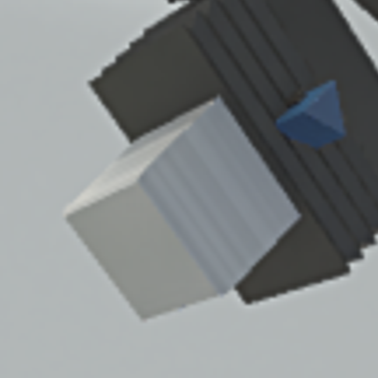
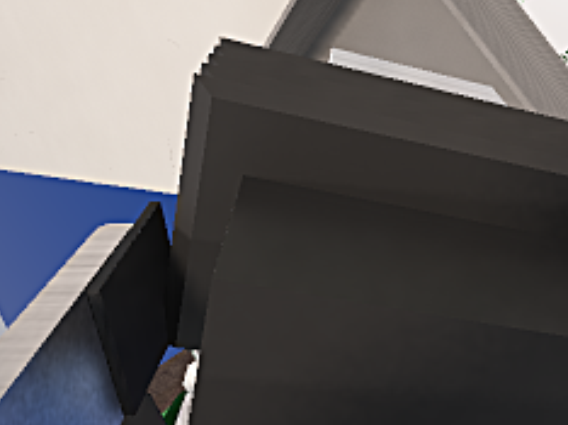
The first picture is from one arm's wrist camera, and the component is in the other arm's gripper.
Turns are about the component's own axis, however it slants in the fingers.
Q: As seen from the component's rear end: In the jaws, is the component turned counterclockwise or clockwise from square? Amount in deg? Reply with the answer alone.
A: clockwise, 16.0°
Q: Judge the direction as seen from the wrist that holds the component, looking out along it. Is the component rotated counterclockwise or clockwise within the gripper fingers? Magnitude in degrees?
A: clockwise, 16.0°
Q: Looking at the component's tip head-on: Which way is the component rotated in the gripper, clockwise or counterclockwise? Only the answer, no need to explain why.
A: counterclockwise
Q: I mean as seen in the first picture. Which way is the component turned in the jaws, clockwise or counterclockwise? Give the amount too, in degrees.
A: counterclockwise, 16.0°
